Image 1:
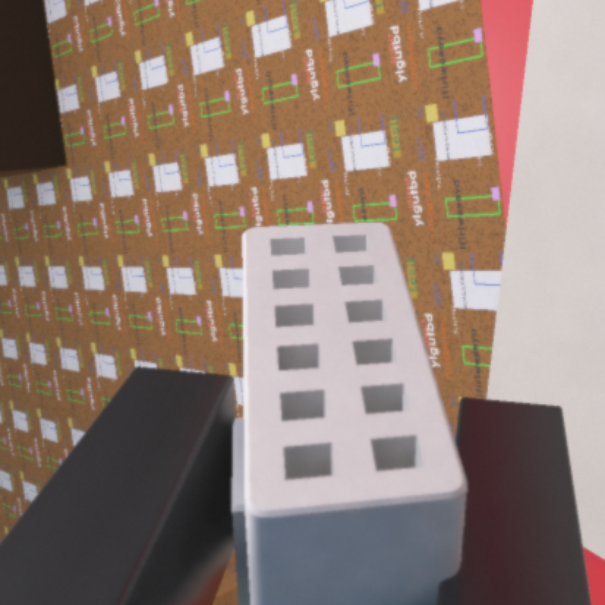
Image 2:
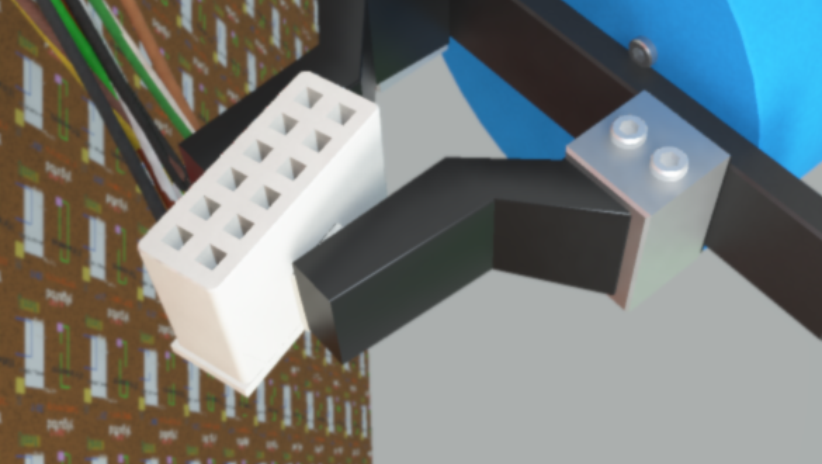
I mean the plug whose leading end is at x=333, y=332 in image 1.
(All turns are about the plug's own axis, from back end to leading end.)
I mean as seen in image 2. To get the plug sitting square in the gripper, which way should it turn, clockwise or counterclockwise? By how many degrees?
16° clockwise
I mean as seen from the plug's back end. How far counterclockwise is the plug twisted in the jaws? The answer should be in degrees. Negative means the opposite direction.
-16
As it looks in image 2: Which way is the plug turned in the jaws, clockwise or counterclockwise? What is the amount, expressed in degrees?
16° counterclockwise
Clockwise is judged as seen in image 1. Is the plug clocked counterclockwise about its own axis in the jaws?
Yes
